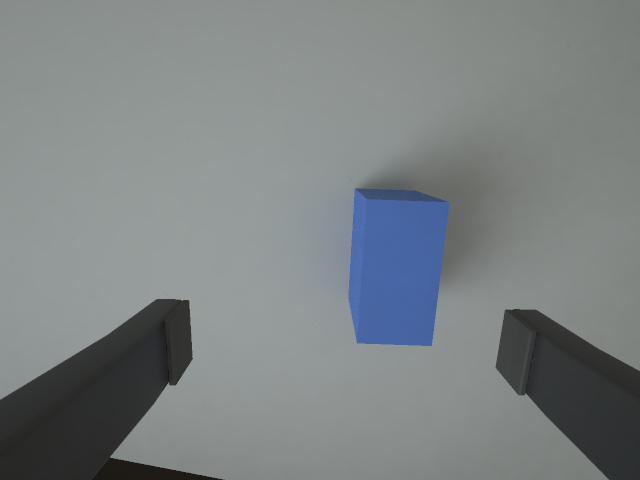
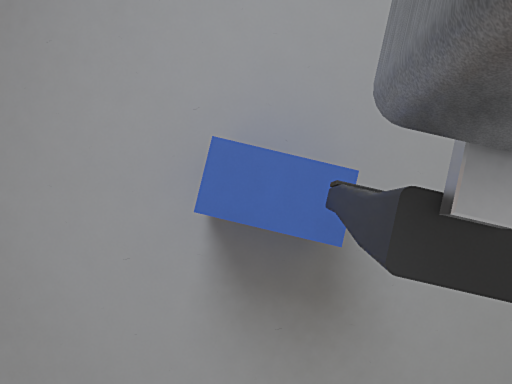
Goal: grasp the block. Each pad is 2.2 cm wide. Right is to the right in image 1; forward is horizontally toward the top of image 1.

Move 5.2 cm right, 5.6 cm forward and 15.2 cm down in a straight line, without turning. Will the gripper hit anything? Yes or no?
No
